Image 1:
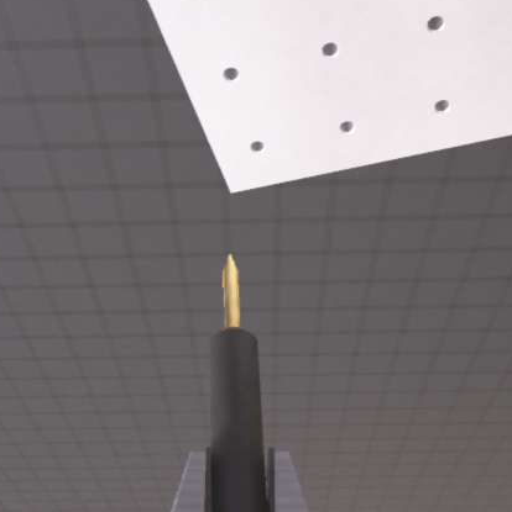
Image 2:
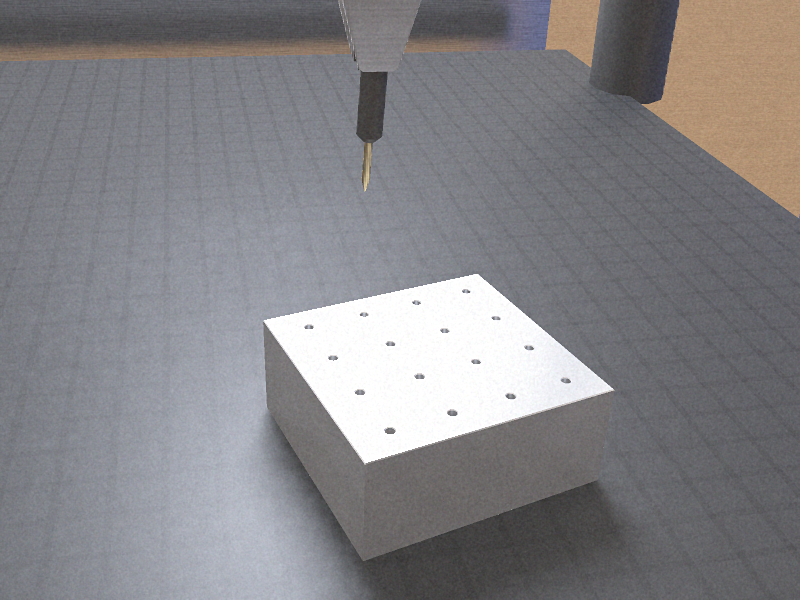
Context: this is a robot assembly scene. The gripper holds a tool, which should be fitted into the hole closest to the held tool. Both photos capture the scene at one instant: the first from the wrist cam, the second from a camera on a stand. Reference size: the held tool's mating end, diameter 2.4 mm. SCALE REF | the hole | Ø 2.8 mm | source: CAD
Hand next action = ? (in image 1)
Swing the tool's rear end 2° to the left and 3° away from the viewer, pivoting on its tip. Shift the tool 0.0006 m toward the viewer. Then push it straight in.
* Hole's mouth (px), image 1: [231, 74]
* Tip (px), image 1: [229, 255]
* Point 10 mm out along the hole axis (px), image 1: [231, 111]
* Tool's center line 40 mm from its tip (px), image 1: [238, 470]
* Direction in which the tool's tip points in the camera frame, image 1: [-0.04, -0.86, 0.51]
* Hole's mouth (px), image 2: [364, 314]
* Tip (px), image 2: [364, 191]
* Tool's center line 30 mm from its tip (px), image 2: [372, 95]
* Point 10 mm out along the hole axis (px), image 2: [364, 287]
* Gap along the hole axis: 0.0431 m
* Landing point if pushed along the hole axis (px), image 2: [362, 314]
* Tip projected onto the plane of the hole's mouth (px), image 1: [231, 77]
